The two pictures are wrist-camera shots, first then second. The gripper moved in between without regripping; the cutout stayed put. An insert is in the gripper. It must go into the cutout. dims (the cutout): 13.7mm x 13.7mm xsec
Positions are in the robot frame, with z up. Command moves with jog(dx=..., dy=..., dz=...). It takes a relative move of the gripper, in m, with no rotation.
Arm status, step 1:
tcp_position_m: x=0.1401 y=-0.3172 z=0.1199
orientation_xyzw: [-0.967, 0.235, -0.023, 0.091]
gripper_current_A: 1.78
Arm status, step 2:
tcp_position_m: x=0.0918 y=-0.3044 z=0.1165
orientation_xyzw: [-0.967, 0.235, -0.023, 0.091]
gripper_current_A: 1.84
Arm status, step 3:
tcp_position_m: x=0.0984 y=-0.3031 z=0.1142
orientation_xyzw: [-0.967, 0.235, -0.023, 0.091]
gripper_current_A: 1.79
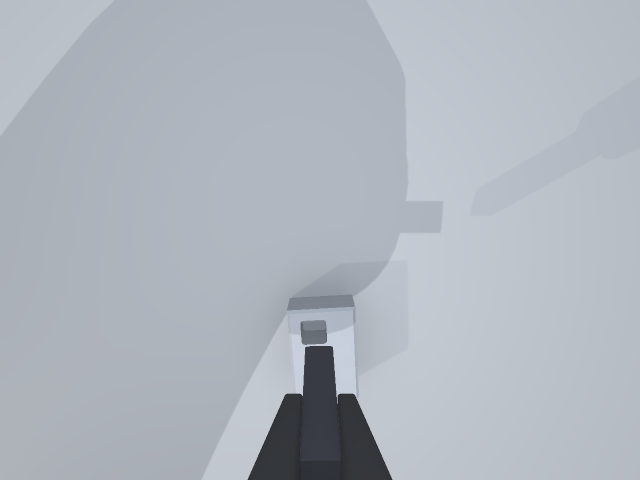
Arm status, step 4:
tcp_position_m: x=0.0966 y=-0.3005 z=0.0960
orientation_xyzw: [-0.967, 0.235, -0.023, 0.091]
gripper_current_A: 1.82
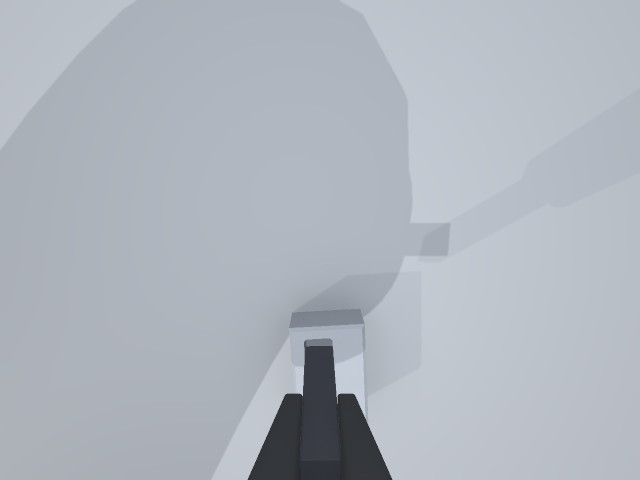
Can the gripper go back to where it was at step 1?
jog(dx=0.0435, dy=-0.0167, dz=0.0239)
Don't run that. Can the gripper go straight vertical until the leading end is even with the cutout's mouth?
jog(dx=0.0000, dy=0.0000, dz=-0.0158)
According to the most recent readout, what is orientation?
[-0.967, 0.235, -0.023, 0.091]
